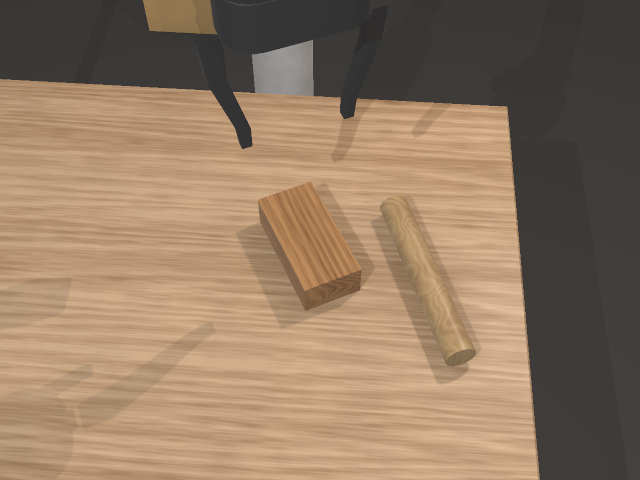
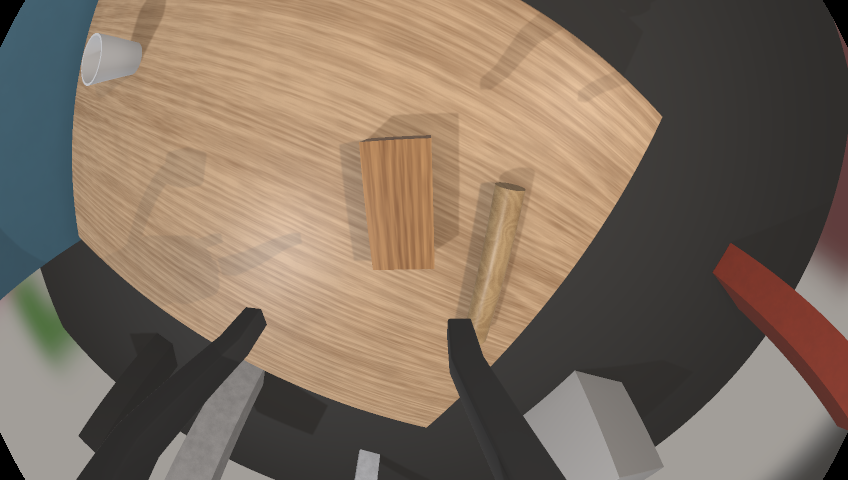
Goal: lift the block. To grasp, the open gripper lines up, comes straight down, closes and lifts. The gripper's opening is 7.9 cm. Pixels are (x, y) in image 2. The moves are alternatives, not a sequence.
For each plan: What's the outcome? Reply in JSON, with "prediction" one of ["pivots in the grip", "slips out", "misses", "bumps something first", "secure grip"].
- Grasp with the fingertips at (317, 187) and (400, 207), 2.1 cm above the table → {"prediction": "bumps something first"}
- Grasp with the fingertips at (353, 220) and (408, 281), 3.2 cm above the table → {"prediction": "slips out"}
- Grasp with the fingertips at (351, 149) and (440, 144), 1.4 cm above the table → {"prediction": "secure grip"}
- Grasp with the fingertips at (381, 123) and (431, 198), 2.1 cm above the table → {"prediction": "bumps something first"}
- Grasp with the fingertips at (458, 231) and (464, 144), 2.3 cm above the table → {"prediction": "misses"}
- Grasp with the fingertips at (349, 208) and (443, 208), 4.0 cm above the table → {"prediction": "misses"}
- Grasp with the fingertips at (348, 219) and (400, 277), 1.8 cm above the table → {"prediction": "slips out"}
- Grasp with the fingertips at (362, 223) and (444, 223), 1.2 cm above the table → {"prediction": "secure grip"}
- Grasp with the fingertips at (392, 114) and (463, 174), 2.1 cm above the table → {"prediction": "slips out"}
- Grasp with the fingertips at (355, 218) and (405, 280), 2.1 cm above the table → {"prediction": "slips out"}
